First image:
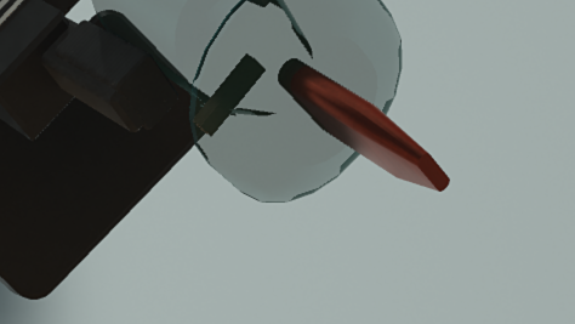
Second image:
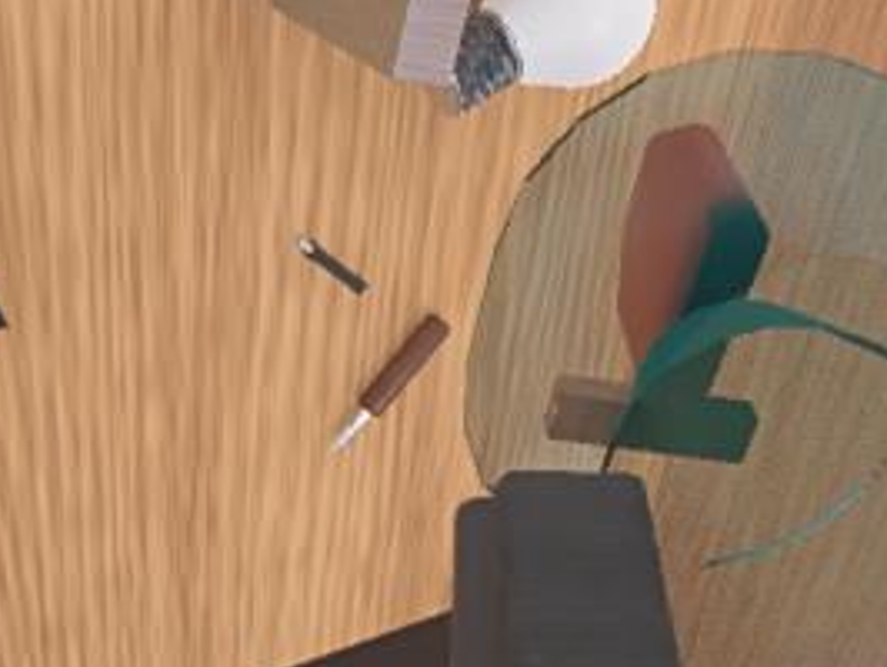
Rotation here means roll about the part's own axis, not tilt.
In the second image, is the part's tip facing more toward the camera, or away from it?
Away
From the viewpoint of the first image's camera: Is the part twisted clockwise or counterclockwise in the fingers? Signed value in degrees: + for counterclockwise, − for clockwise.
10
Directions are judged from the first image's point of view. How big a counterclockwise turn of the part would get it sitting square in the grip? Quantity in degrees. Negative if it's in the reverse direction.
-10
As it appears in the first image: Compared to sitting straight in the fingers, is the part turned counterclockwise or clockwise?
Counterclockwise
